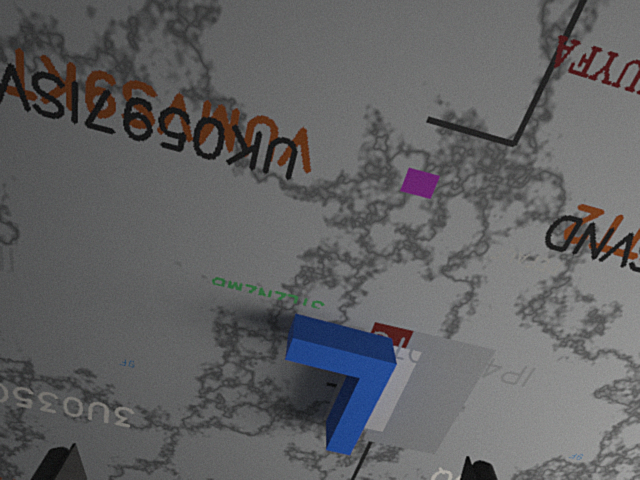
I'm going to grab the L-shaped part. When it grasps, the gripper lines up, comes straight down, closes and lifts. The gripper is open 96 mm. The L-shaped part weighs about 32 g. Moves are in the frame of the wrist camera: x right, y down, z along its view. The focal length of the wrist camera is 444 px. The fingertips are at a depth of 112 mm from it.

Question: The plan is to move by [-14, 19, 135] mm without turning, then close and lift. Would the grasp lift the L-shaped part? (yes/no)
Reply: no
